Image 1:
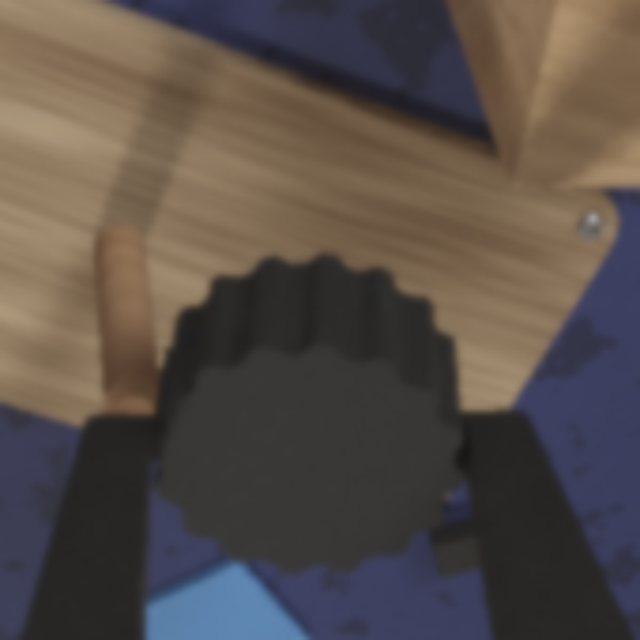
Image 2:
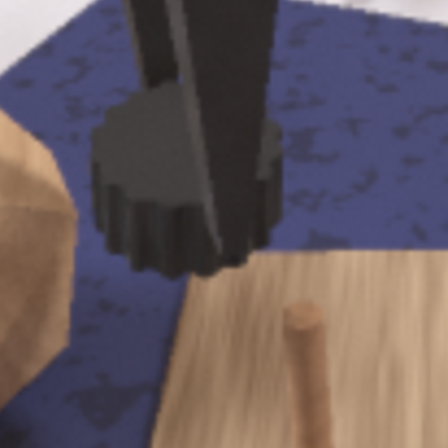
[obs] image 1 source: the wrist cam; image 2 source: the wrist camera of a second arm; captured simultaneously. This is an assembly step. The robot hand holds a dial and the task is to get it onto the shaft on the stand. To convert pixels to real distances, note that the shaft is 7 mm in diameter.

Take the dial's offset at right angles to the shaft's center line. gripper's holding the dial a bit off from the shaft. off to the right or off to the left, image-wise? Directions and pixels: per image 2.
to the left

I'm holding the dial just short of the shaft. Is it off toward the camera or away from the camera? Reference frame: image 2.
It's off away from the camera.

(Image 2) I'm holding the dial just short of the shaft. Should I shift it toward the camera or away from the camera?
I should shift it toward the camera.

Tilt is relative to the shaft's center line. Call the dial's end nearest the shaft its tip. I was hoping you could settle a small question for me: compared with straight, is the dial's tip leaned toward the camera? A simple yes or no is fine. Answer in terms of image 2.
No

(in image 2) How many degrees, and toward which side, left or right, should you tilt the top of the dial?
4 degrees, left

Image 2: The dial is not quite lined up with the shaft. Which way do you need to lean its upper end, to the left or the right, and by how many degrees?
To the left, 4°

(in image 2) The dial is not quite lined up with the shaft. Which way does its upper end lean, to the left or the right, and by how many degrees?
To the right, 4°
